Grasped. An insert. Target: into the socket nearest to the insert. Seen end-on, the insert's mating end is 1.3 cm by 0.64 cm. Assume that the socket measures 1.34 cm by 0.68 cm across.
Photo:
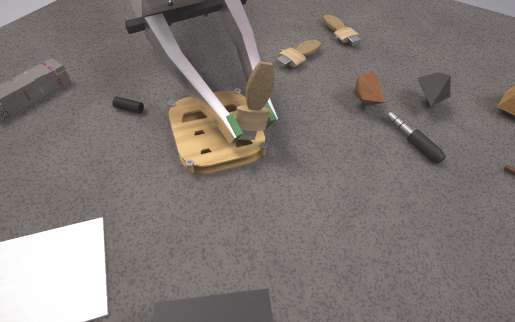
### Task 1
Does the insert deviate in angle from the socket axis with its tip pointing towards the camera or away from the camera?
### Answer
towards
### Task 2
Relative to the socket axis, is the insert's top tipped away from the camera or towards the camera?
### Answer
away
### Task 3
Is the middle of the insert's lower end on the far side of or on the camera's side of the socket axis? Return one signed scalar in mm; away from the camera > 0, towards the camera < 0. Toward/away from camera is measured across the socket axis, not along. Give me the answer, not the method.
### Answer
-1.0
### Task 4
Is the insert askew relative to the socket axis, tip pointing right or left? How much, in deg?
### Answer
left, 10 degrees
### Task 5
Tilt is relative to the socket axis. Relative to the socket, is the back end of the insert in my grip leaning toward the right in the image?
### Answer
Yes
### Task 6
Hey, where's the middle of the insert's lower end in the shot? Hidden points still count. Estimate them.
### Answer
(246, 137)
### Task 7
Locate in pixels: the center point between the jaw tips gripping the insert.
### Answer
(253, 131)
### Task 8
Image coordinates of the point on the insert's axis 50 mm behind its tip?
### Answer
(261, 81)
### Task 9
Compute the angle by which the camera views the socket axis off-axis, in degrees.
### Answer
41 degrees
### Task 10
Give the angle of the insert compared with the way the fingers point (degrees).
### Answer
59 degrees
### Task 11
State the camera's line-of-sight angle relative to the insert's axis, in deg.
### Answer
55 degrees
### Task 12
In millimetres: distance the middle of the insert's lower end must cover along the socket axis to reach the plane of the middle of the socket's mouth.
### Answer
7.1 mm
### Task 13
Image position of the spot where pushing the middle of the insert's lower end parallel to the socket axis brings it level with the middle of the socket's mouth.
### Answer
(246, 143)
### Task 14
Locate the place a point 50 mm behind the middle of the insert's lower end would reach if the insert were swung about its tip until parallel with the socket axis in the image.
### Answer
(249, 89)
